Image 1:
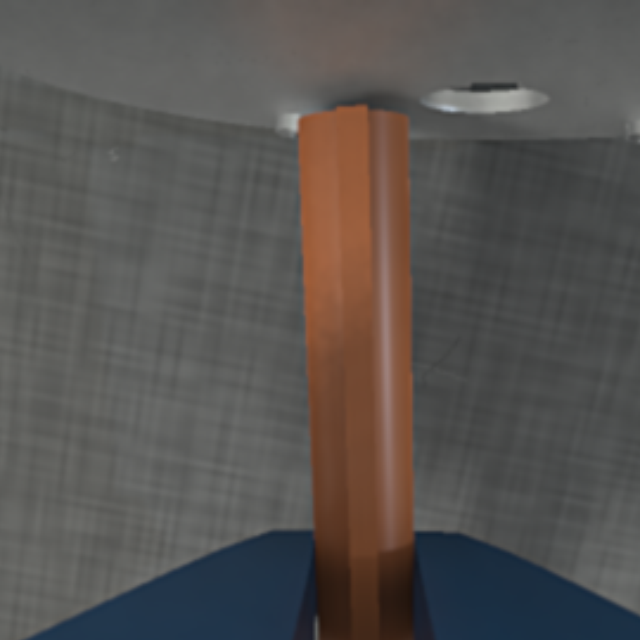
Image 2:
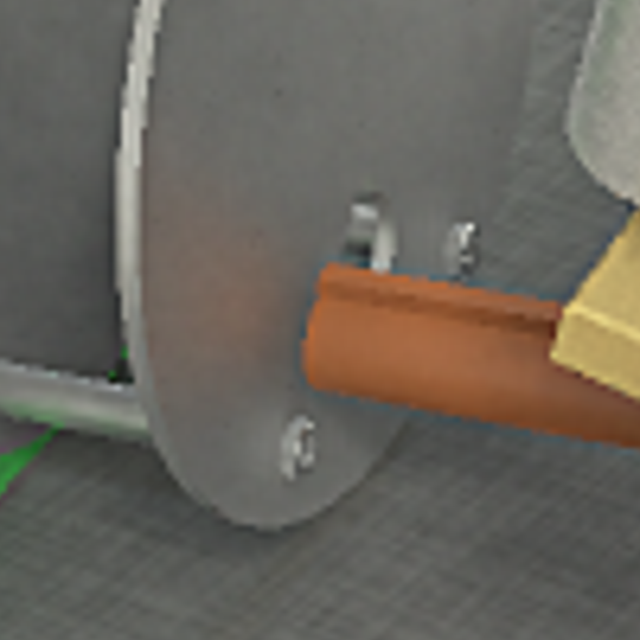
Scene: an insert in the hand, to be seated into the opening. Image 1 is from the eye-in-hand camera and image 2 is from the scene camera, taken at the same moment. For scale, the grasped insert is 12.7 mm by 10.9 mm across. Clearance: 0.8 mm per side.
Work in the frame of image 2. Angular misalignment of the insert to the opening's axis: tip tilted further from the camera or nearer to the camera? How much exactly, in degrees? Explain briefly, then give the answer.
If it were straight, the insert would be seen about 67° from end-on
It's seen about 69° from end-on
Its tail end leans 69 - 67 = 2° further from the camera, so its tip points nearer to the camera
Final answer: 2° nearer
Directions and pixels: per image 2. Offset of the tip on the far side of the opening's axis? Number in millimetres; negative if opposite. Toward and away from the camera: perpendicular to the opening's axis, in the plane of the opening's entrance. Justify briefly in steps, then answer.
Image 2: tip at (328,334), opening at (367,253)
Image 1: tip at (353,120), opening at (484,100)
Let g be the gap along the axis, d the offset away from image 2's camera, and s the offset downward in image 2
s ≈ 8.3 mm
In image 2 it looks -2.1 mm out along the axis: 0.92 g + 0.38 d = -2.1
In image 1 it looks -12.8 mm across the axis (right is positive): 0.73 d - 0.68 s = -12.8
Solving: g = 1.8 mm, d = -9.8 mm
Final answer: -9.8
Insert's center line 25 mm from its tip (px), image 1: (359,378)
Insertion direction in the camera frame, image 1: [0.01, -0.97, -0.26]
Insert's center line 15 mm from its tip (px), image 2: (475,360)
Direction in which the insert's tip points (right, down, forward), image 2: [-0.96, -0.14, 0.24]
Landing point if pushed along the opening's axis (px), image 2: (311,330)
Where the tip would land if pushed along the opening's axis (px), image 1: (353,100)
